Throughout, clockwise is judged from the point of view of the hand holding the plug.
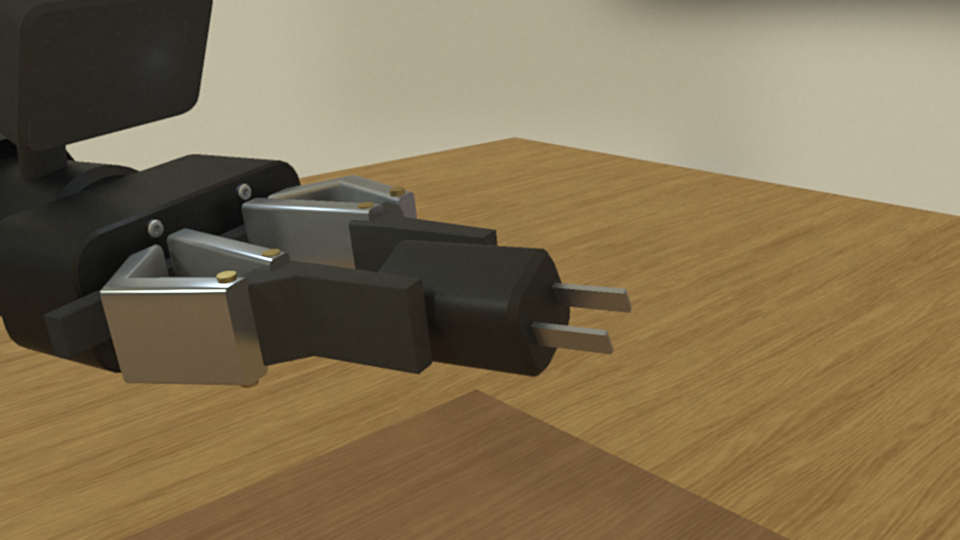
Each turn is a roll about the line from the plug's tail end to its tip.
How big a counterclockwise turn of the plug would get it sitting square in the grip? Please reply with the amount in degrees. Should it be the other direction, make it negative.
+23
